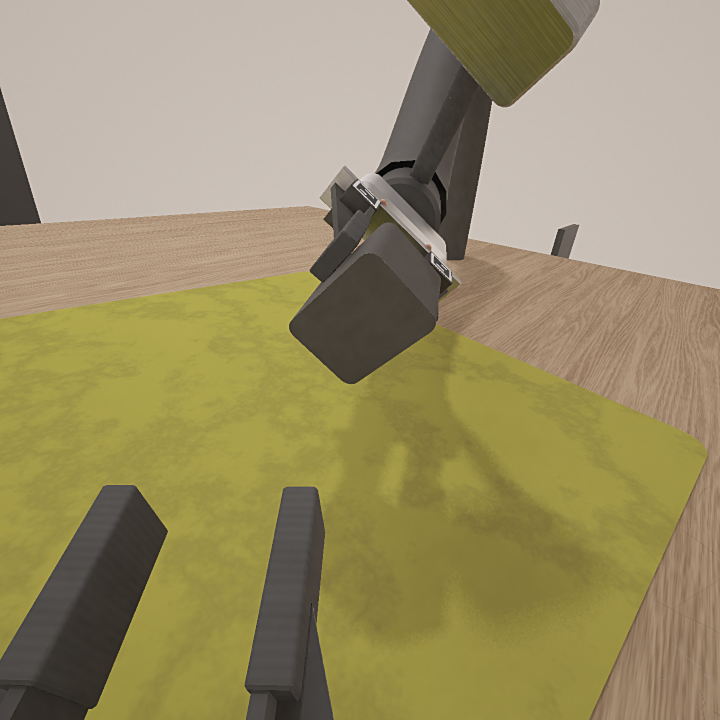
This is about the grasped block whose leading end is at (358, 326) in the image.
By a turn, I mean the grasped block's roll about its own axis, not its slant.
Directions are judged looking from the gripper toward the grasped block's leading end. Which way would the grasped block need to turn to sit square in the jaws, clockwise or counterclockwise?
clockwise

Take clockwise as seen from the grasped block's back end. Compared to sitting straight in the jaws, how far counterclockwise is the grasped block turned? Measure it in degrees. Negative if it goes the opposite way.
4.0
